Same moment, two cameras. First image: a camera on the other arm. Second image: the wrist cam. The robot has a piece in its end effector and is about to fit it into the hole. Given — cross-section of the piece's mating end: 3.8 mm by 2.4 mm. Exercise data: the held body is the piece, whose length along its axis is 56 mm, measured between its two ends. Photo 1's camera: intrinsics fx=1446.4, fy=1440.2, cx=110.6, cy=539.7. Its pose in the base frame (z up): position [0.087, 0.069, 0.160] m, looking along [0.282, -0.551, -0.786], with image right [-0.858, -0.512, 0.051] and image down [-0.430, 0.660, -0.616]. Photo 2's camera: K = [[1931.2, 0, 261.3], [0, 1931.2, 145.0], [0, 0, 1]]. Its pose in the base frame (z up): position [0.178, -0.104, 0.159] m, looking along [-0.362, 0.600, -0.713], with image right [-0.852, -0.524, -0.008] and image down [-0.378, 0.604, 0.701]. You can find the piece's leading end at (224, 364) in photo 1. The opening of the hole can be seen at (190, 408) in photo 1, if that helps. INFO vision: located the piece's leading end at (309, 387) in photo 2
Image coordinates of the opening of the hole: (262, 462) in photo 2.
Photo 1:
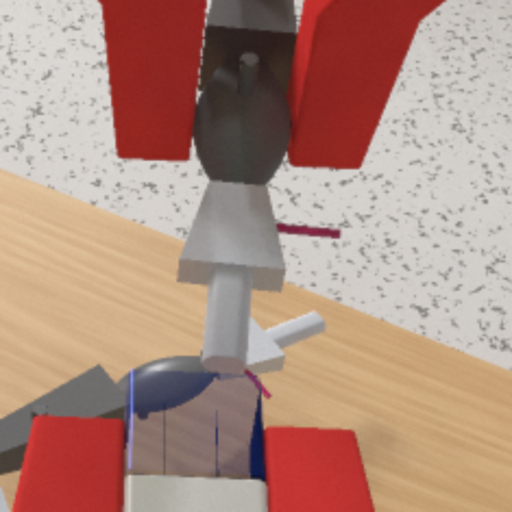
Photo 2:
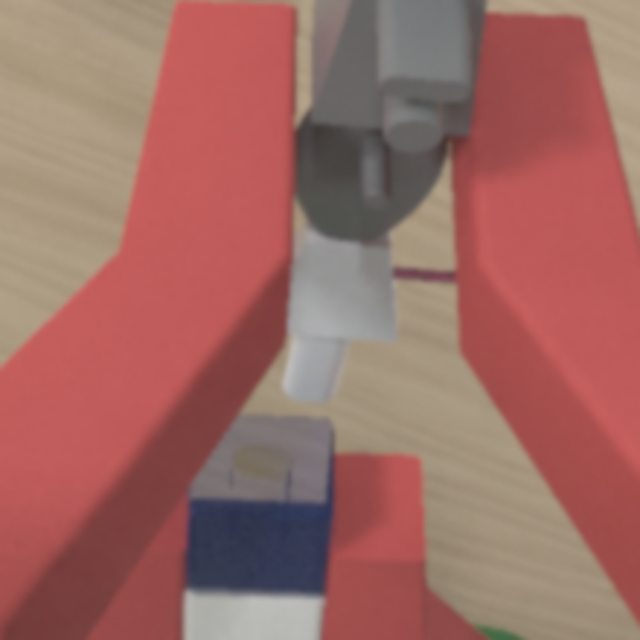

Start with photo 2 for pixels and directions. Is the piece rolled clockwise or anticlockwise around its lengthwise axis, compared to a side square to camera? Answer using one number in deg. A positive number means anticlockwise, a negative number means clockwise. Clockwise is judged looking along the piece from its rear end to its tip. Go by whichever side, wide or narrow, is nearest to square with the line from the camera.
12

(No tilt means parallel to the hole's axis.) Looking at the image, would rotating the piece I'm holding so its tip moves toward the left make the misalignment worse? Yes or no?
Yes

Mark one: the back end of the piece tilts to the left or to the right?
right

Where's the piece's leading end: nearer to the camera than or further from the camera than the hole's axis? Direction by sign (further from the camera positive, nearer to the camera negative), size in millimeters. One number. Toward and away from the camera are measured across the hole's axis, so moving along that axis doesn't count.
1.9

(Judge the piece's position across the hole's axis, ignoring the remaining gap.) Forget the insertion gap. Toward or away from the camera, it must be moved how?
Toward the camera

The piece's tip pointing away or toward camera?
away

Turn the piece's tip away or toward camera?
toward

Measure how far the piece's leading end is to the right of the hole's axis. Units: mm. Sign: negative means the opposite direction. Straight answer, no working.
3.0

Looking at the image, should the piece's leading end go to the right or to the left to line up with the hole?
left
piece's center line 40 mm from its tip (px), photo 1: (248, 36)
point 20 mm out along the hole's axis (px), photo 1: (188, 244)
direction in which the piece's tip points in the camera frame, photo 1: [-0.10, 0.87, -0.49]
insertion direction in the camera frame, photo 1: [-0.03, 0.79, -0.61]
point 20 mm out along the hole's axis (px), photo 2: (274, 281)
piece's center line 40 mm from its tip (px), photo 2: (399, 27)
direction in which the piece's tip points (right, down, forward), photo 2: [-0.10, 0.59, 0.80]
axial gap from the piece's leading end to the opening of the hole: 6.8 mm
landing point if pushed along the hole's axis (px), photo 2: (304, 444)
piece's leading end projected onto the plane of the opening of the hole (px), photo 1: (225, 424)
